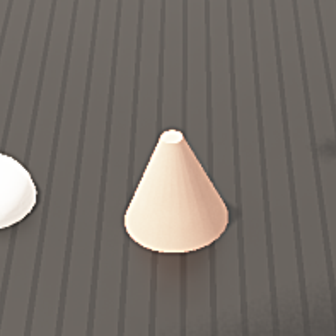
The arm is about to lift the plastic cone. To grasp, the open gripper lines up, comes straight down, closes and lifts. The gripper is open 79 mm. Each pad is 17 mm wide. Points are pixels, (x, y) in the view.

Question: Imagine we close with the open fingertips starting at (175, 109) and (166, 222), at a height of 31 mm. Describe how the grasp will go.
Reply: It's held firmly, and lifts cleanly.
